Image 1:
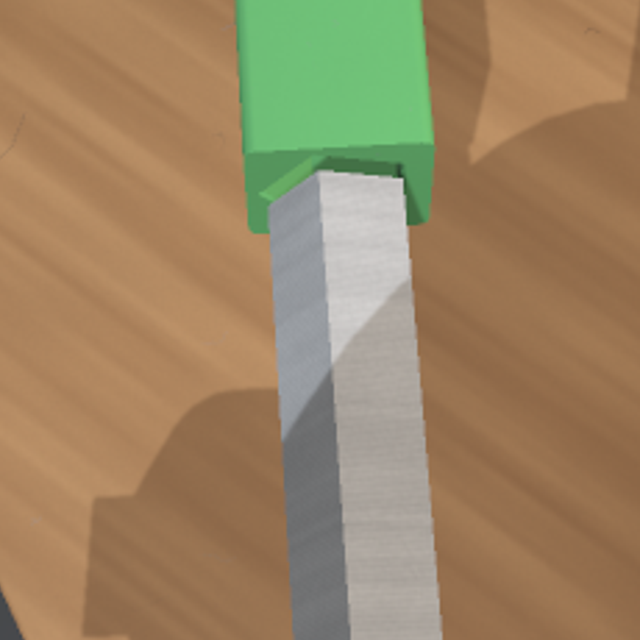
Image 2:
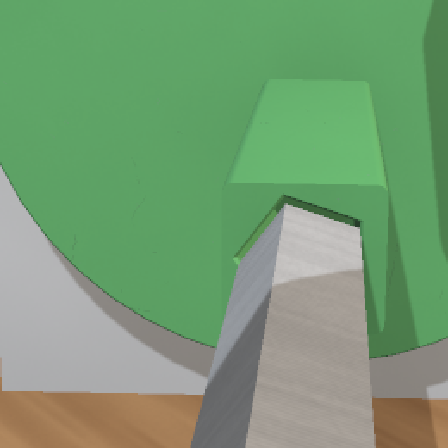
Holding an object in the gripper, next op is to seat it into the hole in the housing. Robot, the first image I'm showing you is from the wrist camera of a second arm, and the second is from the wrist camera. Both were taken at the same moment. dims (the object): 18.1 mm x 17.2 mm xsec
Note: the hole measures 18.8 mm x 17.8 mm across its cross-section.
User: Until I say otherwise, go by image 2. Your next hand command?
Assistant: It's lined up and straight, so slide it straight in.
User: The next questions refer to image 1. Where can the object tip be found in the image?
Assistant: [341, 201]
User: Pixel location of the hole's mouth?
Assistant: [339, 189]
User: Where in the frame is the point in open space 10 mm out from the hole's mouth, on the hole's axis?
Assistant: [344, 259]
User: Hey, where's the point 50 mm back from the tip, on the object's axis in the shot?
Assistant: [369, 574]
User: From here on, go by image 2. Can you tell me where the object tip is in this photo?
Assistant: [305, 264]
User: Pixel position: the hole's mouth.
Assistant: [304, 259]
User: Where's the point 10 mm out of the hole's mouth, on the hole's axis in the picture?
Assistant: [301, 290]
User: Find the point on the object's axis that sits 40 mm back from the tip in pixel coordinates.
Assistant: [291, 433]
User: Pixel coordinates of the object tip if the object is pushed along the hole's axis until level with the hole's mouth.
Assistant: [305, 259]
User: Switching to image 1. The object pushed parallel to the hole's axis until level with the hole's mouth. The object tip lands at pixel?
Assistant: [341, 189]
